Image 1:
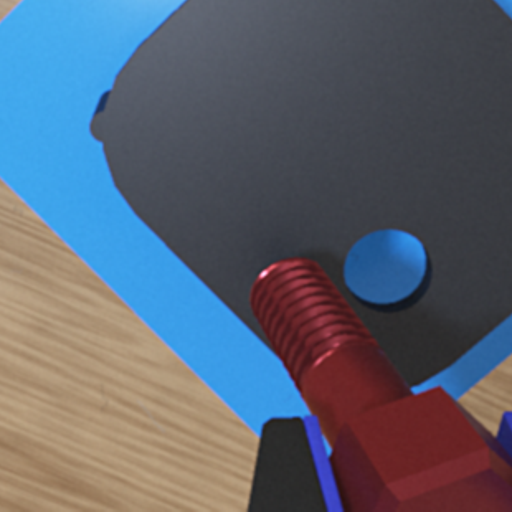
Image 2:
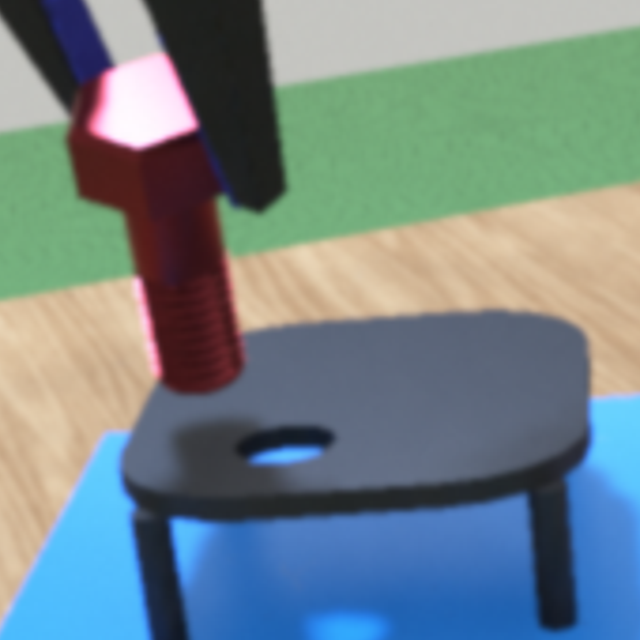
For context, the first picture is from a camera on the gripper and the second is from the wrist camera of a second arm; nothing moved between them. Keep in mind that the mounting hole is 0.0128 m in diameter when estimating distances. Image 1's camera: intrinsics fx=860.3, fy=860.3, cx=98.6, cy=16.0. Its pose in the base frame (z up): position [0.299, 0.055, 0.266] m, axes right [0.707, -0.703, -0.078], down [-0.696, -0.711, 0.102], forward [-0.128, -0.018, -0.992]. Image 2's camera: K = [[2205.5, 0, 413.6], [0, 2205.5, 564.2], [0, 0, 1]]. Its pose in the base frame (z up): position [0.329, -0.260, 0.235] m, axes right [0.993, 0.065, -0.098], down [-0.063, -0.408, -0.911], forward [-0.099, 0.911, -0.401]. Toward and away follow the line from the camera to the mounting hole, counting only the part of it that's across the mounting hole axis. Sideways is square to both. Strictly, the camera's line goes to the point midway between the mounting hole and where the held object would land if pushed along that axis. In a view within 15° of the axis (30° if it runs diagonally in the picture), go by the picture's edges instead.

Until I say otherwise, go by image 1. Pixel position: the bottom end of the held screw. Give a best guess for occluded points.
[287, 290]

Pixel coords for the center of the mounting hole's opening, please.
[388, 271]

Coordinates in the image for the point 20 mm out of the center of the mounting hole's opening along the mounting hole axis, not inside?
[428, 334]

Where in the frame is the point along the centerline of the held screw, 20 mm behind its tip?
[354, 393]

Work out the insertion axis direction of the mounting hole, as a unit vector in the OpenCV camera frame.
[0.08, -0.10, 0.99]

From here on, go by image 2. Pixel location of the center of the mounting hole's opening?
[285, 442]

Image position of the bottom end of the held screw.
[200, 368]

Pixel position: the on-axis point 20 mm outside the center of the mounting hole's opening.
[265, 288]

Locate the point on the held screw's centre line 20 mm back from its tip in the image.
[176, 242]

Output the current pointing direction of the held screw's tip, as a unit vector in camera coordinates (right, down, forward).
[0.08, 0.71, 0.70]

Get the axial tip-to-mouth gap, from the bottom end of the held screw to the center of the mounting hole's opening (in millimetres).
7

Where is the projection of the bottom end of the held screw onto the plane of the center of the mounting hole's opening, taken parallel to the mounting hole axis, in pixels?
[207, 419]

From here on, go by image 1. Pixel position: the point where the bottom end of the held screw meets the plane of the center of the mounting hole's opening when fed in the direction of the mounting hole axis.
[280, 271]

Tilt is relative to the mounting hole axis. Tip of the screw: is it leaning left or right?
Left.

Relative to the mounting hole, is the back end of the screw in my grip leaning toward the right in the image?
Yes

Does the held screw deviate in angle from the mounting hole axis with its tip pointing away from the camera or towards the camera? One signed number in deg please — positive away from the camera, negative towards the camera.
-19

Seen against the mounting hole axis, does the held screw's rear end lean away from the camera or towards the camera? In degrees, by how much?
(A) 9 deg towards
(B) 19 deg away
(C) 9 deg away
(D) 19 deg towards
B

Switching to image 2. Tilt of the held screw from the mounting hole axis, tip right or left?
Right

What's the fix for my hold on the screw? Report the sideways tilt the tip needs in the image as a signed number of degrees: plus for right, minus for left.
-2°

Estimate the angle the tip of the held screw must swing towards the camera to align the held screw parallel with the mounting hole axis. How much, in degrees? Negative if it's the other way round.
21

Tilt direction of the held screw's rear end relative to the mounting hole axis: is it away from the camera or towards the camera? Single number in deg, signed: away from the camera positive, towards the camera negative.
-21
